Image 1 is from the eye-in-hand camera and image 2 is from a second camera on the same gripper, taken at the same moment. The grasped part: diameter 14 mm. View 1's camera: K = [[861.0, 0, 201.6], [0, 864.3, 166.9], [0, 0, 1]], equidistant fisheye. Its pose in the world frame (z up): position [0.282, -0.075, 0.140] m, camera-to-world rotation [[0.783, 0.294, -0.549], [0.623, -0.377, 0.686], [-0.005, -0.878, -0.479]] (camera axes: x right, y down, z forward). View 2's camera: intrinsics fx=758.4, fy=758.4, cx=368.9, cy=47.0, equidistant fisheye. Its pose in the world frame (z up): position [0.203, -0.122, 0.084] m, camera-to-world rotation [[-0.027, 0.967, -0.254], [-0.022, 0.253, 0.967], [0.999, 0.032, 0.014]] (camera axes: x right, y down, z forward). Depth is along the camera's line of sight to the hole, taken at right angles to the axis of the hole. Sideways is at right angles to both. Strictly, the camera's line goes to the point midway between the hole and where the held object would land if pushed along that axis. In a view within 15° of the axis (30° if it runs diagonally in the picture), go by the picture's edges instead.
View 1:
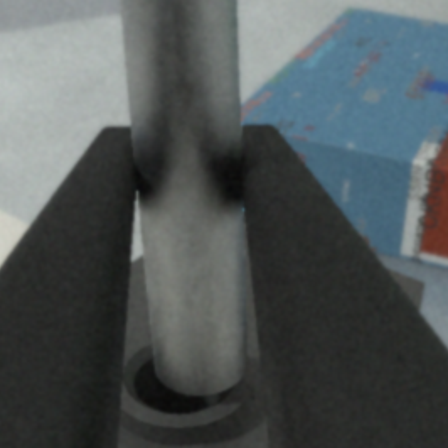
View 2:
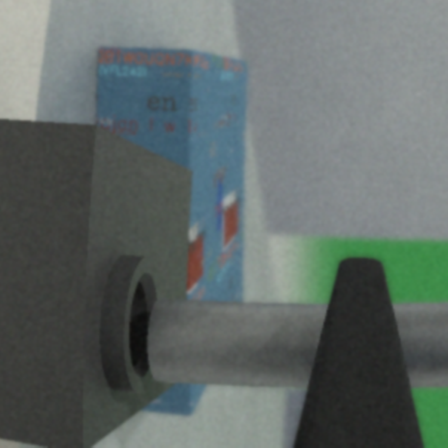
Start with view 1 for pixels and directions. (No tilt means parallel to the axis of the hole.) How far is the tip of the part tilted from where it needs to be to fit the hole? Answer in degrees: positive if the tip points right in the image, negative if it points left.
+2°
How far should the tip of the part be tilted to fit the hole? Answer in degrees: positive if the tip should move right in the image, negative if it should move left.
-2°
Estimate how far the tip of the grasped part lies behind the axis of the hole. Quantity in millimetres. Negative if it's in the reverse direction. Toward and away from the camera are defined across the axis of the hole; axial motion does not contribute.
0.0
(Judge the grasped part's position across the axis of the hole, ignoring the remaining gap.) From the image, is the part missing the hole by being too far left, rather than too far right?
No
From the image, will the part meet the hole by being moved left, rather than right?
Yes
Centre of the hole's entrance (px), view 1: [179, 374]
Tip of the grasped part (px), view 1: [200, 363]
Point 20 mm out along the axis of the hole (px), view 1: [176, 267]
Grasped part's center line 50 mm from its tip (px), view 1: [181, 48]
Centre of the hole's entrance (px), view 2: [144, 325]
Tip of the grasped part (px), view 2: [159, 339]
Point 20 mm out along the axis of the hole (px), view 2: [266, 334]
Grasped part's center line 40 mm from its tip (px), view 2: [406, 345]
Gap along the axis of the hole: 2.2 mm
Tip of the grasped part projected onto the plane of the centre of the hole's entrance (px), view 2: [147, 338]
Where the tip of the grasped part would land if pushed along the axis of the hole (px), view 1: [201, 374]
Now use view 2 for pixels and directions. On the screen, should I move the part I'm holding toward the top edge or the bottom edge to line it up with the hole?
top
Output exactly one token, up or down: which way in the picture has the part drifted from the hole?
down
